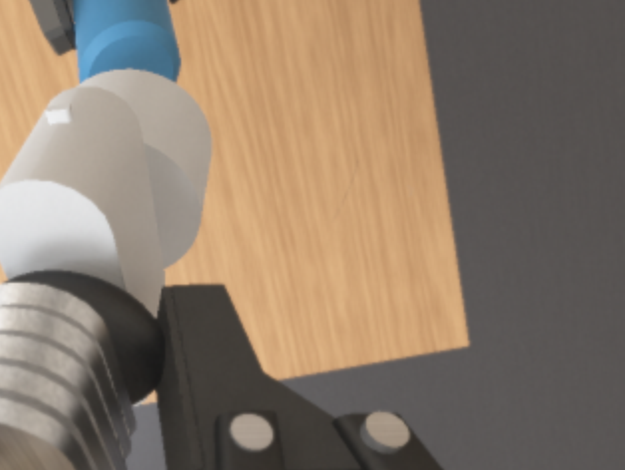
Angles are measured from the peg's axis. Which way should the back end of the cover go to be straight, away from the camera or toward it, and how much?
Away from the camera, 9 degrees.
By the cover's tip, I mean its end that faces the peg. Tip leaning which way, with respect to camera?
Away from the camera.
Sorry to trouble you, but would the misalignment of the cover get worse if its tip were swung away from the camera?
Yes
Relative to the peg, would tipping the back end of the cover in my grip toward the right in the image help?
Yes
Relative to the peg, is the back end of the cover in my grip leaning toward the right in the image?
No
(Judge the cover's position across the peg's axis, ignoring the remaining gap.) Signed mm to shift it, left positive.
-2 mm
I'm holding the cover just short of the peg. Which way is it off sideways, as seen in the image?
Left.
